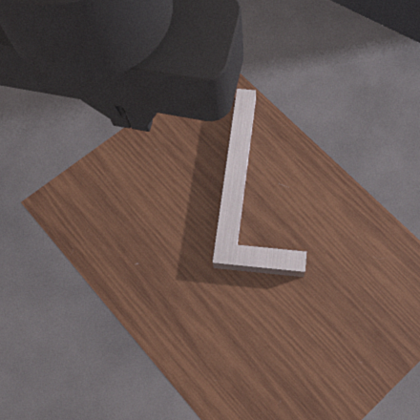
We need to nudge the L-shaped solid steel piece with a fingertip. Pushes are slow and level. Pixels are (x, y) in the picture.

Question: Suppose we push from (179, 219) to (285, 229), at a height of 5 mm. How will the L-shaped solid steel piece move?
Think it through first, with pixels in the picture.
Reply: In the picture, it goes mostly right.
The center of mass is at (244, 195).
The push's line passes below the center of mass.
Pushing right, below the center of mass, turns it counterclockwise.
Answer: It slides, and turns counterclockwise by about 35° (seen from above).
